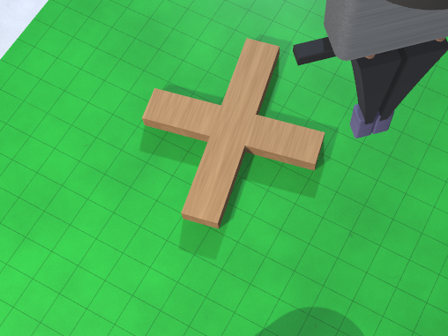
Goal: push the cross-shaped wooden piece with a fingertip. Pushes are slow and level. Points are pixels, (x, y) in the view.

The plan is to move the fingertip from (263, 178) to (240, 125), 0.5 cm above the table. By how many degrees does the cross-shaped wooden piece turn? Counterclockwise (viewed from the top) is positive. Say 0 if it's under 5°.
8
